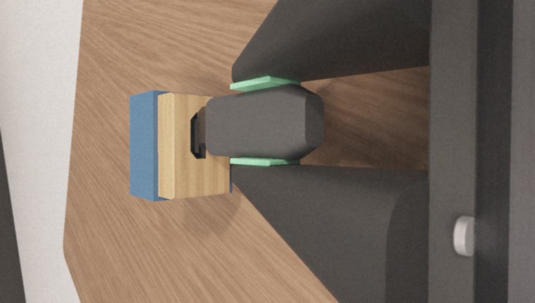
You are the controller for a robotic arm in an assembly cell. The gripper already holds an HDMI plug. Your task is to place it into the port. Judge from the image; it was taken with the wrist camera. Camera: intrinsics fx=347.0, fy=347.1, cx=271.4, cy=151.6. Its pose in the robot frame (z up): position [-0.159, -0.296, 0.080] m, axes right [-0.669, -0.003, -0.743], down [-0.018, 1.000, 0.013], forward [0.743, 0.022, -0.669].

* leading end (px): [202, 128]
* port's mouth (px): [198, 135]
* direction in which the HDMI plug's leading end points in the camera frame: [-0.67, -0.02, 0.74]
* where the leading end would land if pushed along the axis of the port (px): [201, 128]
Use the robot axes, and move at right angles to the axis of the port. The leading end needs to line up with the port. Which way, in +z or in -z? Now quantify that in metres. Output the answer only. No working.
+z, 0.0011 m
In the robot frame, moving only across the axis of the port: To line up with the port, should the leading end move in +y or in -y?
+y
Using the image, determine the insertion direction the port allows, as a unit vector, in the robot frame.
[1.00, 0.00, 0.00]
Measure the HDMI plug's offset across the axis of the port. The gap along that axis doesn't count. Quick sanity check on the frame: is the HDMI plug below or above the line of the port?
Above
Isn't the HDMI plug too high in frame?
Yes
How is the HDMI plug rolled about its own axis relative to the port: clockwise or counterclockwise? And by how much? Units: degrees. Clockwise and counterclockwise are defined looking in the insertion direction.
0.0°
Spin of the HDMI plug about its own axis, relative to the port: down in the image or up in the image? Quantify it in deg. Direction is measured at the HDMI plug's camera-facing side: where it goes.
0.0°
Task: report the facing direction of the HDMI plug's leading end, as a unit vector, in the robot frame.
[1.00, 0.00, 0.00]
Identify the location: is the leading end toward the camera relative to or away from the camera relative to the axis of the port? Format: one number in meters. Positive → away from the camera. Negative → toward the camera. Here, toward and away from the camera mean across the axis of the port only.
0.0012
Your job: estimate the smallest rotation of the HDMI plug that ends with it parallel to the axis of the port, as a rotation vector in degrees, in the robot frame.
[0, 0, 0]
